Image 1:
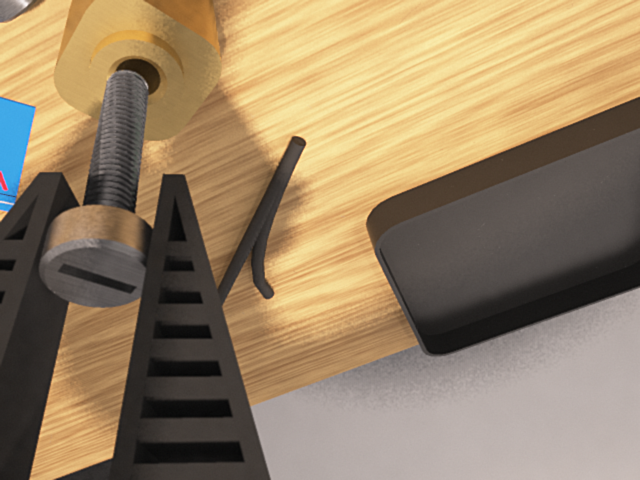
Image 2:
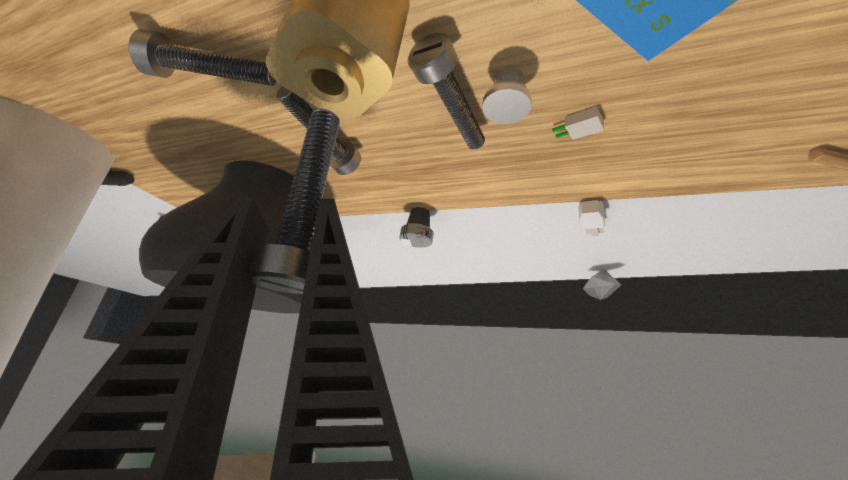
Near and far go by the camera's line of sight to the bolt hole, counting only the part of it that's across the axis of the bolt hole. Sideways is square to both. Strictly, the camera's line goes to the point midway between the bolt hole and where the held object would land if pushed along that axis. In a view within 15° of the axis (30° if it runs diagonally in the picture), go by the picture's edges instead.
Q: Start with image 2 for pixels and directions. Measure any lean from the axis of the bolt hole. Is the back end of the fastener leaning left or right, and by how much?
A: Right, 2.2°
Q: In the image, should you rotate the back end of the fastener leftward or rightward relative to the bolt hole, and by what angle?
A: Leftward, 2.2°
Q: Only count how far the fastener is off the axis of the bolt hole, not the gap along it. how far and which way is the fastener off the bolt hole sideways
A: 2.8 mm right
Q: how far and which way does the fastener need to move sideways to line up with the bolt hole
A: 2.8 mm left
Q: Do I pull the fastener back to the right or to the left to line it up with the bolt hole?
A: left
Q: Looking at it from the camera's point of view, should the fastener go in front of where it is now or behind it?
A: front
